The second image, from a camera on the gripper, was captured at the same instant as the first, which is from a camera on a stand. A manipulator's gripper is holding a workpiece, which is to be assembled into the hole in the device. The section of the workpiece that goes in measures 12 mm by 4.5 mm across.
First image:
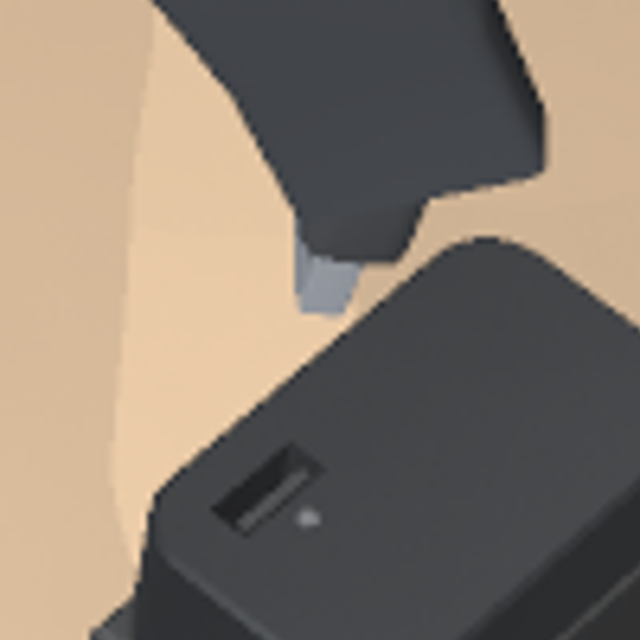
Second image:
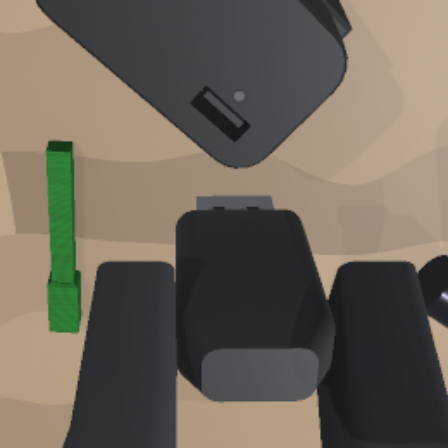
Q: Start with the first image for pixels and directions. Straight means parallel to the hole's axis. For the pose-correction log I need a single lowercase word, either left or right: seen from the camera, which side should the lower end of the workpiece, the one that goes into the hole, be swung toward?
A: right

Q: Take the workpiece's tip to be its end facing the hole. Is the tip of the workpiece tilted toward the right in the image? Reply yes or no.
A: no

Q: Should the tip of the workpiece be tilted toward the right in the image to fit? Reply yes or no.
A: yes

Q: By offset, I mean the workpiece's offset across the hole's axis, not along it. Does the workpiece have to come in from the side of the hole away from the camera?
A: No

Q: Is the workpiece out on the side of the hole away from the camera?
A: No

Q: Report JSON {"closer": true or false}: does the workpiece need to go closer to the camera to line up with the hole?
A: {"closer": false}

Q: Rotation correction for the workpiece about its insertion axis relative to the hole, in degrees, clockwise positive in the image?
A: +41.9

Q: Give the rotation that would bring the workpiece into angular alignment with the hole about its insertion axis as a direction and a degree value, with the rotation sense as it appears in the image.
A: clockwise 41.9 deg
